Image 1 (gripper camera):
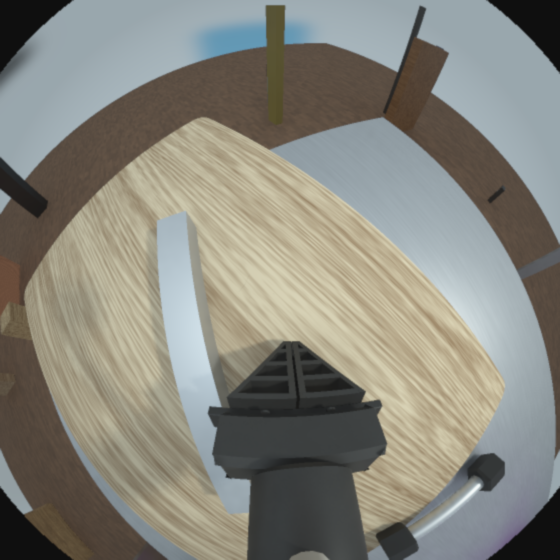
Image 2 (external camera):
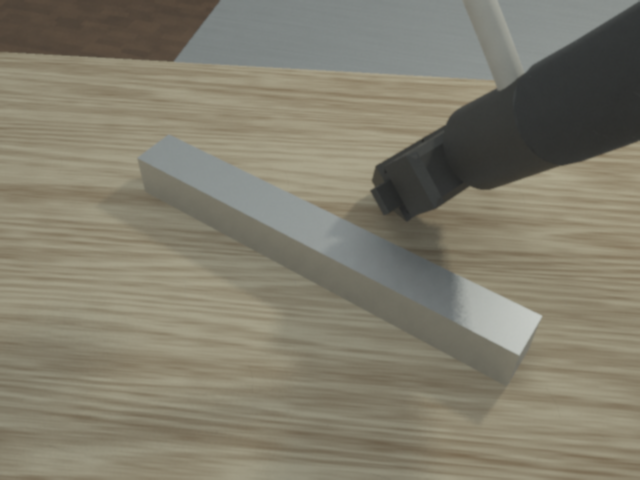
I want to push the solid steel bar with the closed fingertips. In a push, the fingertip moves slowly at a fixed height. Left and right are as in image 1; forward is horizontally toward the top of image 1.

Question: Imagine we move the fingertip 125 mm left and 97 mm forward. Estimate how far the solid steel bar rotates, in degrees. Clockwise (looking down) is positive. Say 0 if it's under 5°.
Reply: -21
